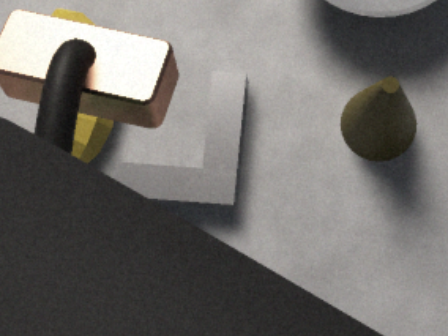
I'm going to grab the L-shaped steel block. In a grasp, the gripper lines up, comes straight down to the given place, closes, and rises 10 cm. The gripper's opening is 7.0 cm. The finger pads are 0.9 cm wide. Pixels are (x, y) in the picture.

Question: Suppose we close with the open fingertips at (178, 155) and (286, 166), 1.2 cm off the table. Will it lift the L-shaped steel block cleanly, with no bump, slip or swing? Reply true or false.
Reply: true
